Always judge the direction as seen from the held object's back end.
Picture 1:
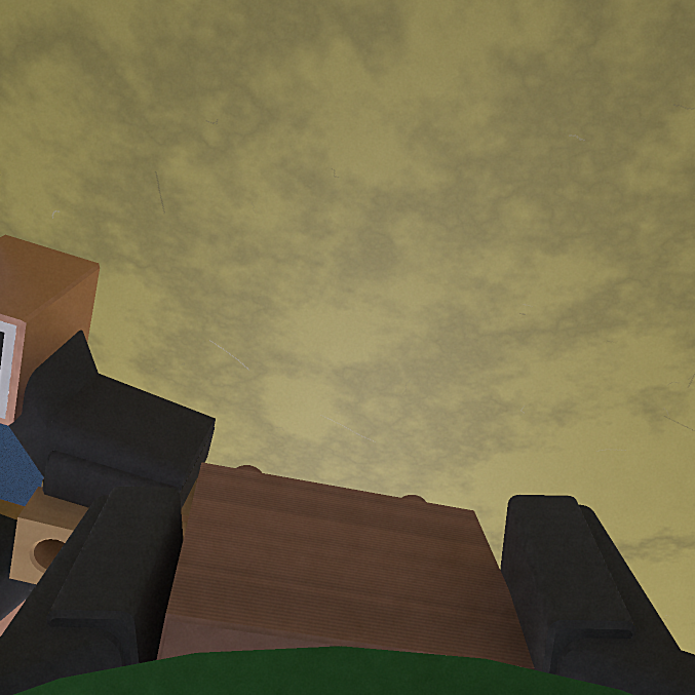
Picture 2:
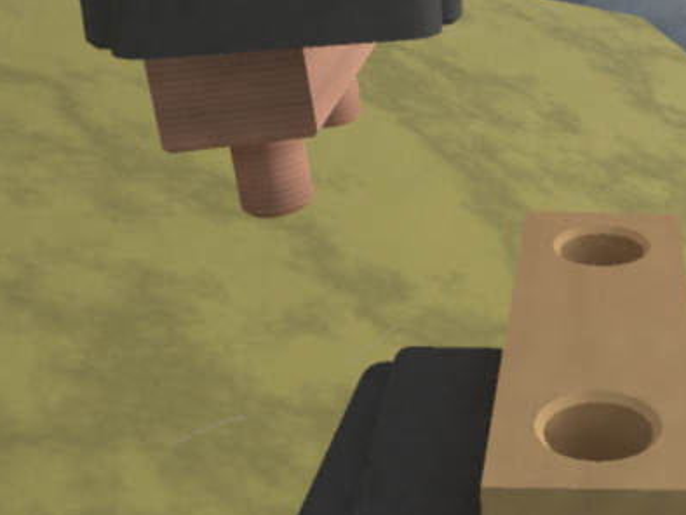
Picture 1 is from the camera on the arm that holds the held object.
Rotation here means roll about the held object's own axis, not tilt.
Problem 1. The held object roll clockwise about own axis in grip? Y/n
Yes
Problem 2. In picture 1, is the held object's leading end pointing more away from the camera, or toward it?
Away
